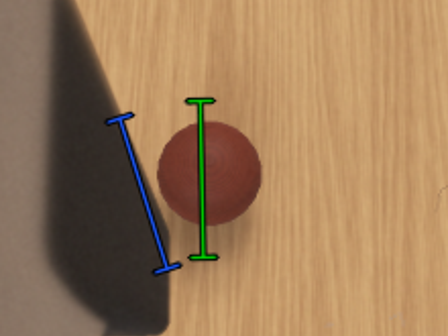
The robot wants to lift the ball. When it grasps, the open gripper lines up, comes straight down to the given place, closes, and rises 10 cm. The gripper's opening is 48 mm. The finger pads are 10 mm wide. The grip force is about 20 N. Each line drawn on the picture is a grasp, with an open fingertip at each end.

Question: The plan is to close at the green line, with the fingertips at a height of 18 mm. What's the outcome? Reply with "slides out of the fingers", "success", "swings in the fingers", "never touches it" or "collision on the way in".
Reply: success
